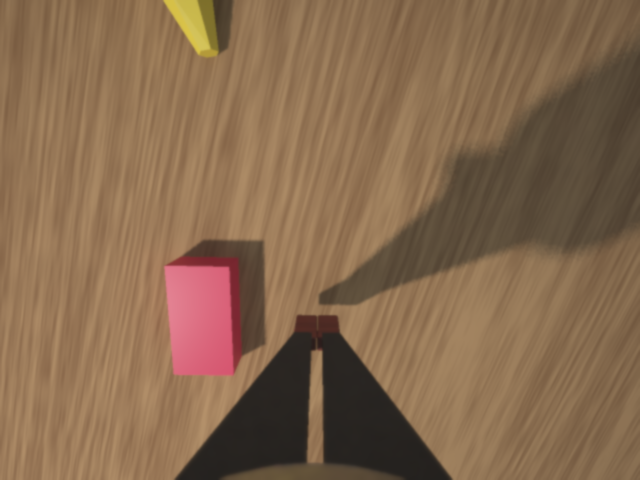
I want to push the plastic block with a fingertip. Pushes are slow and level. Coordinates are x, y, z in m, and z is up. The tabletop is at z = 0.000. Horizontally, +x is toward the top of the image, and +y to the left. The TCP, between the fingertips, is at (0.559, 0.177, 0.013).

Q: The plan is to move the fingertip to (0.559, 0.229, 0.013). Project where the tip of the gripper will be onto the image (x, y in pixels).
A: (219, 319)

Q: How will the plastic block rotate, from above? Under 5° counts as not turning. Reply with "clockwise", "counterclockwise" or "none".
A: none
